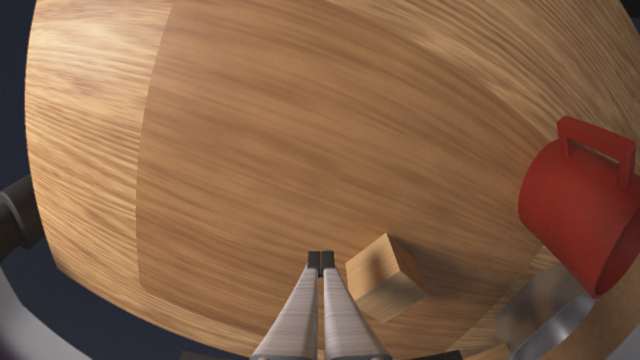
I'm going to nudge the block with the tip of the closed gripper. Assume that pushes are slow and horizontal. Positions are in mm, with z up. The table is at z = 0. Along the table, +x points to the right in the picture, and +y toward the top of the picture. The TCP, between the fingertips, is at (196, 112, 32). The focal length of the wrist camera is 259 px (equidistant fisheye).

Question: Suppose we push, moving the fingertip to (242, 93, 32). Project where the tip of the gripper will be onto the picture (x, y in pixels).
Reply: (393, 276)

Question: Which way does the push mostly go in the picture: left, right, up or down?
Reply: right

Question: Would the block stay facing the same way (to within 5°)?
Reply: No.
